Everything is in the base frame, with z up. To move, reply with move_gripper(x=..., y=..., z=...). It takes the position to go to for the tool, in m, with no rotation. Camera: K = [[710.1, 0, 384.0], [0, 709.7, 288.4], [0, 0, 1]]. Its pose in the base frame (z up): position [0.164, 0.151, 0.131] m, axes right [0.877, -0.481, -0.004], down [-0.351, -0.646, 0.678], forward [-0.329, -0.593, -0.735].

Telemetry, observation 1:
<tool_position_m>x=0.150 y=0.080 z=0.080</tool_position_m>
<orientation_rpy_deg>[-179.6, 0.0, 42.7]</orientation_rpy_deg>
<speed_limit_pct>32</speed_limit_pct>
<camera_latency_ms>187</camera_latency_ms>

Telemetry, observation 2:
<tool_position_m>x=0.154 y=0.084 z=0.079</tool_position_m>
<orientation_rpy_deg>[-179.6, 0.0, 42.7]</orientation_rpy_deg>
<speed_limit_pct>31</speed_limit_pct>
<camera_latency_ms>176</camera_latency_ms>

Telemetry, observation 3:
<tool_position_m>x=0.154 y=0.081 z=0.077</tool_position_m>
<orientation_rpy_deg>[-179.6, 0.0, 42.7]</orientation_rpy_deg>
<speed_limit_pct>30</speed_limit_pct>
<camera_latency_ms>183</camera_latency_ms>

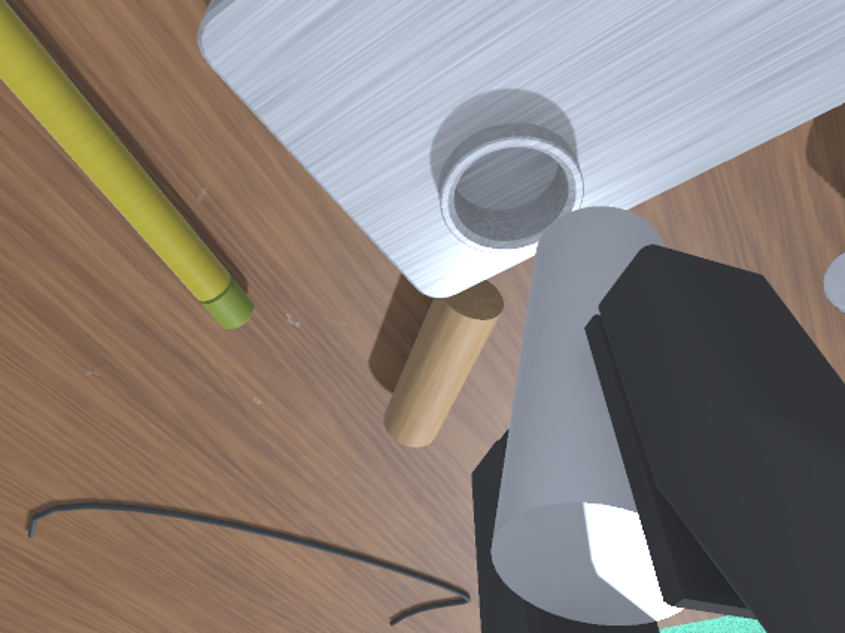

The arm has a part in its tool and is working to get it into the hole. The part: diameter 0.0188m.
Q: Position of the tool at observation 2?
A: x=0.154 y=0.084 z=0.079

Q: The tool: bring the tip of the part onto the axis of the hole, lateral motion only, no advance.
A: move_gripper(x=0.142, y=0.075, z=0.077)
